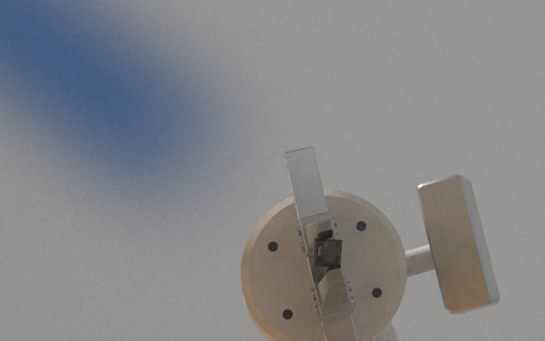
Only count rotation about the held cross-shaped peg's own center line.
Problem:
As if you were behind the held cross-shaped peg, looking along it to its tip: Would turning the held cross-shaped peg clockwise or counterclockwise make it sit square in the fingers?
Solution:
clockwise
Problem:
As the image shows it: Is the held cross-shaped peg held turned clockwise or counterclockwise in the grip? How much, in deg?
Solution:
clockwise, 15.9°
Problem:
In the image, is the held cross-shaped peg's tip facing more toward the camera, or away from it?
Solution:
toward
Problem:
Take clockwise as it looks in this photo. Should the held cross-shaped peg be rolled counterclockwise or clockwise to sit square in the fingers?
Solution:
counterclockwise
